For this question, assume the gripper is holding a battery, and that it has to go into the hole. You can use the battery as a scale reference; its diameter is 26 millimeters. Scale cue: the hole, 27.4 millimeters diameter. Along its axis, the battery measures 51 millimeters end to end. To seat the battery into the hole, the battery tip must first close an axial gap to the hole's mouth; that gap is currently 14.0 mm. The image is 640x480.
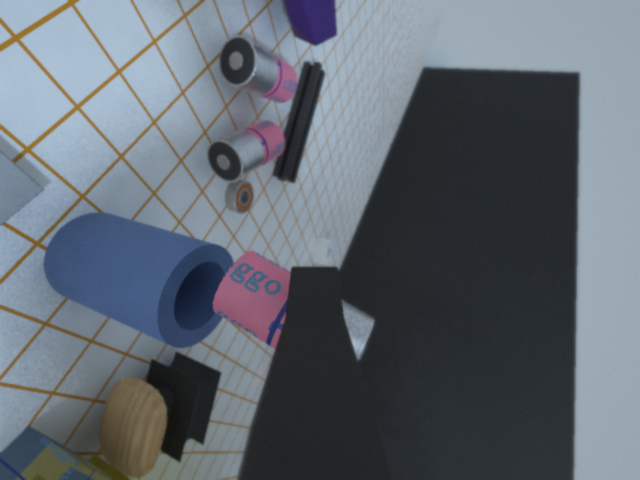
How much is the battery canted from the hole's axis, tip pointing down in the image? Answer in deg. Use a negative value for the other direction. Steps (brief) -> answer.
Tip at [235, 281]
50 mm back along its center line: [357, 352]
If it were straight, that would be at [367, 325]
The difference has a component of 29.3 px down in the image
At about 3.15 px/mm, that's 29.3 / 3.15 = 9.3 mm
Its rear end leans asin(9.3 / 50) = 11° that way, so its tip points up in the image
Answer: -11
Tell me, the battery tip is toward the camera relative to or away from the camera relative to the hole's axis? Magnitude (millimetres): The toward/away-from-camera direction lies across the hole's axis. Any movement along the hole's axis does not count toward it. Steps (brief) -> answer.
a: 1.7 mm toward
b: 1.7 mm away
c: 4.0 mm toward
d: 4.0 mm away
Tip at [235, 281], hole at [202, 295]
Gap along the axis ≈ 14.0 mm
Pushed straight in, it lands at [205, 271]
Its miss has a component of 6.6 px toward the camera
Scale that way ≈ 1.64 px/mm
Offset = 6.6 / 1.64 = 4.0 mm
Answer: c
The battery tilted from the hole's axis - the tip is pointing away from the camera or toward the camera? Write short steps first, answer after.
If it were straight, the battery would be seen about 58° from end-on
It's seen about 71° from end-on
Its rear end leans 71 - 58 = 13° away from the camera, so its tip points toward the camera
Answer: Toward
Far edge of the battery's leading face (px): [245, 284]
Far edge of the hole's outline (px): [221, 301]
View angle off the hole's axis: 53 deg
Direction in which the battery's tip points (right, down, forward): [-0.87, -0.47, 0.16]
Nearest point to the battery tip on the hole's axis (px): [231, 306]
